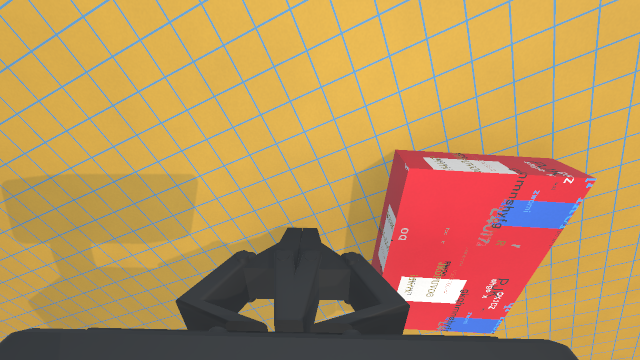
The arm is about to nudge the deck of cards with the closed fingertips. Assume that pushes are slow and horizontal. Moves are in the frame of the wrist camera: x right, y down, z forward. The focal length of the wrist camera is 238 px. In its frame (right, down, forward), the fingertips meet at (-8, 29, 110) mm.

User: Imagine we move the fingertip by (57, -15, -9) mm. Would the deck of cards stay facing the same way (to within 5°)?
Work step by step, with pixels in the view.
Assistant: The push goes from (302, 242) to (437, 212).
In the view, it goes mostly right.
The center of mass is at (450, 252). Projected to the push's height, it's at (446, 247).
The push's line passes above the center of mass.
Pushing right, above the center of mass, turns it clockwise.
Answer: No

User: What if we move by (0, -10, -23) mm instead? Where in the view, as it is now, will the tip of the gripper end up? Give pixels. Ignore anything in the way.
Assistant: (298, 230)
